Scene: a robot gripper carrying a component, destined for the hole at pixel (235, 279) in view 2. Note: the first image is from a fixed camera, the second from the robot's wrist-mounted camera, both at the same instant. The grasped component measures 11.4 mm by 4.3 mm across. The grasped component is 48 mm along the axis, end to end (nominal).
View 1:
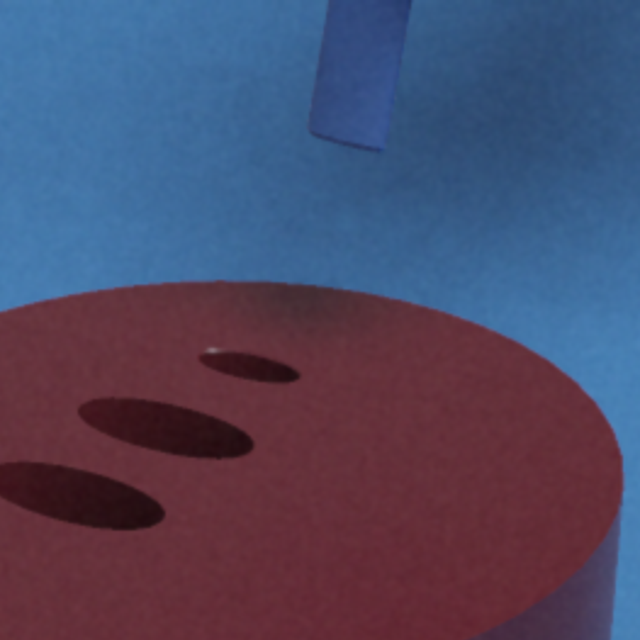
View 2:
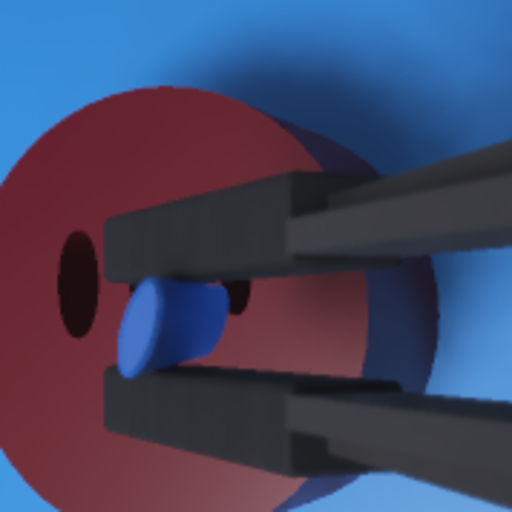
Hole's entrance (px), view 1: [248, 365]
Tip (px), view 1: [344, 143]
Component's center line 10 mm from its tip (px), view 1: [361, 50]
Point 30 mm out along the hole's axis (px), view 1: [244, 113]
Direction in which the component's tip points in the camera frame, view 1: [-0.13, 0.94, 0.32]
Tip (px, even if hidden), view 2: [212, 321]
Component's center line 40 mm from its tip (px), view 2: [155, 326]
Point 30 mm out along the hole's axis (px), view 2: [151, 272]
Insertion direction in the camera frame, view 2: [0.61, 0.00, 0.79]
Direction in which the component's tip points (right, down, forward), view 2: [0.35, -0.02, 0.94]
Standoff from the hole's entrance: 25.2 mm
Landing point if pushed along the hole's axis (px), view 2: [277, 321]
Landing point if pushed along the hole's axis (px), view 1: [343, 353]
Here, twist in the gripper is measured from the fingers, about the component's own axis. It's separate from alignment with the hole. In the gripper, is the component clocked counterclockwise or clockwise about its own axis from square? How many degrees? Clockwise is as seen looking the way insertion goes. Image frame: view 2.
Clockwise, 16 deg
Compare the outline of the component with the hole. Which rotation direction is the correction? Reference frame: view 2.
Counterclockwise
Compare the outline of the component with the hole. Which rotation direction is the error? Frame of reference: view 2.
Clockwise
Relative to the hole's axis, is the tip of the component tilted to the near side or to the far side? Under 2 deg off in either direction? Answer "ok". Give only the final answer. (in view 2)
Far side
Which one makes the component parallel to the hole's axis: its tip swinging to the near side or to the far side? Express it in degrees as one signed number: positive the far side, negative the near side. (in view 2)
-17
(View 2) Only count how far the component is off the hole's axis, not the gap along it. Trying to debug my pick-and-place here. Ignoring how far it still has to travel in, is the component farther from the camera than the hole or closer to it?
Closer
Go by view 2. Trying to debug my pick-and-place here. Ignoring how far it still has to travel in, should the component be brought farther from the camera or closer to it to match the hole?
Farther
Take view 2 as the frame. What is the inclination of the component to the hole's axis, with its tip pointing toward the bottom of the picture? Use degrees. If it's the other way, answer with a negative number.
0
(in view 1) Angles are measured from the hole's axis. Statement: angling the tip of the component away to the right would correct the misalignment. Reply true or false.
true
